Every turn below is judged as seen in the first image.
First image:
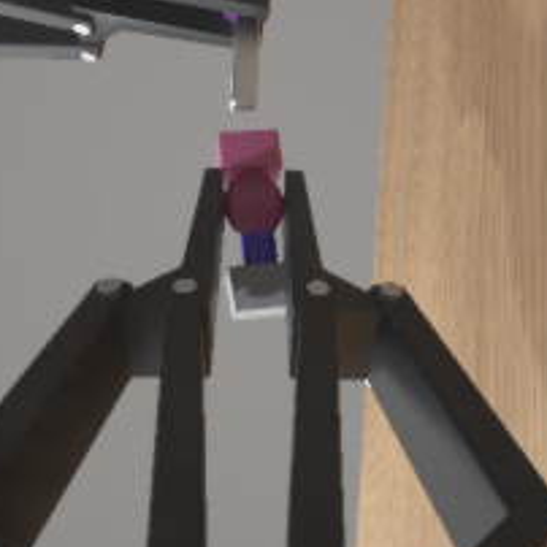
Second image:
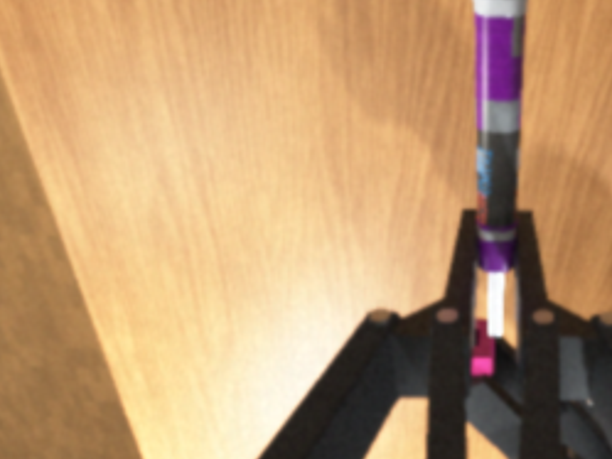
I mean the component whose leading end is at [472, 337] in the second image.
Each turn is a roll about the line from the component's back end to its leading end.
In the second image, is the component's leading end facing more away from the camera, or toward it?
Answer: toward
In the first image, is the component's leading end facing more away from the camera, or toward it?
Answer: away
